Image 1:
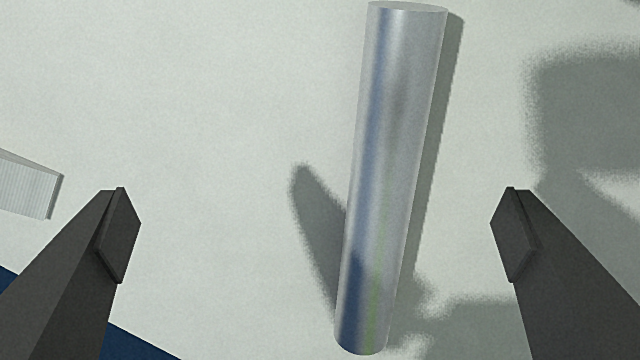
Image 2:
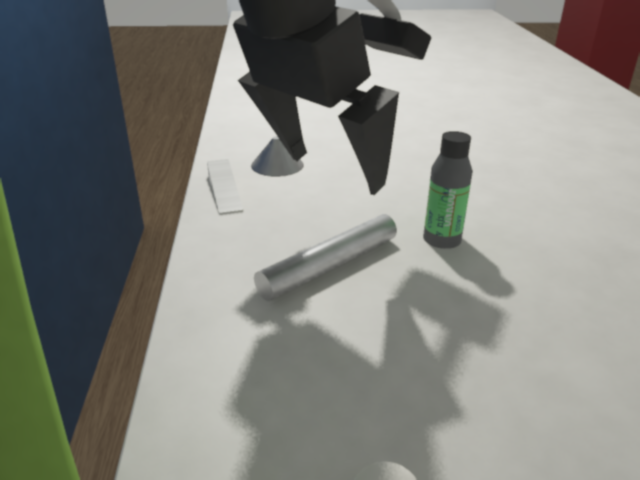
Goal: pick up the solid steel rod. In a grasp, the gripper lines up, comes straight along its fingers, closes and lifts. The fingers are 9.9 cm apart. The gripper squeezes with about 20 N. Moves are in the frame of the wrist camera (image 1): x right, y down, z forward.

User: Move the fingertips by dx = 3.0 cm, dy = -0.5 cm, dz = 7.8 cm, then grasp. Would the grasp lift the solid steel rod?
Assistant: Yes.

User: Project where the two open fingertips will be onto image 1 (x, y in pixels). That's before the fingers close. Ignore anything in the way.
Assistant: [274, 184] and [496, 184]

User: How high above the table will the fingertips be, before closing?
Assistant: 0.8 cm

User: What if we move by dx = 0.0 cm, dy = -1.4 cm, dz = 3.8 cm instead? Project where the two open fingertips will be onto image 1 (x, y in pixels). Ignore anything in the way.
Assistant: [177, 160] and [455, 160]

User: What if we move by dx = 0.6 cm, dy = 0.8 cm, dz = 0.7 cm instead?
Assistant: [162, 231] and [507, 230]
